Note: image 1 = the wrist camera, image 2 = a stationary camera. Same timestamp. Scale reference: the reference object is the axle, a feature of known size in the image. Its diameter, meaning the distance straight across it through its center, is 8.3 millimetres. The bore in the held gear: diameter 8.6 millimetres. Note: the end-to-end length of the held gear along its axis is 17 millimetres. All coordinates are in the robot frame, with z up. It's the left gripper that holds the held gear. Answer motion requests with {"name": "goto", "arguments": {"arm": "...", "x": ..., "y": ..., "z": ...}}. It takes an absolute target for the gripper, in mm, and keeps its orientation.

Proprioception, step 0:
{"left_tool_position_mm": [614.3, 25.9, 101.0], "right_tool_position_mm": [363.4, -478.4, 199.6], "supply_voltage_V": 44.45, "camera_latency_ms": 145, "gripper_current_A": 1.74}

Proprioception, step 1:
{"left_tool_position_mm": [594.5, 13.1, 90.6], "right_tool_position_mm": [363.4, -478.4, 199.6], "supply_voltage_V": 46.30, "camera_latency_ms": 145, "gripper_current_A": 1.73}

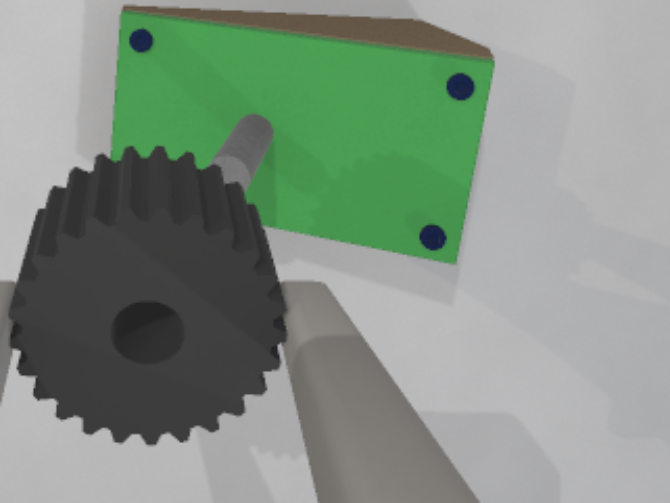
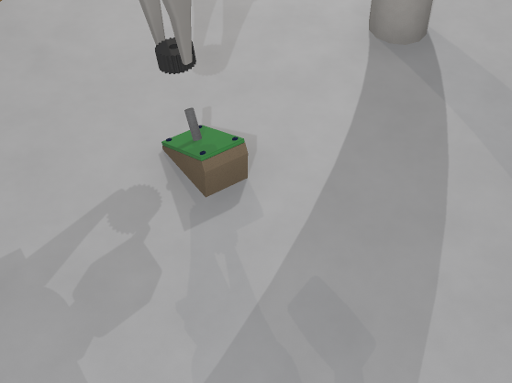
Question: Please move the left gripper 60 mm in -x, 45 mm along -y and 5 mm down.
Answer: {"name": "goto", "arguments": {"arm": "left", "x": 534.5, "y": -31.9, "z": 85.6}}
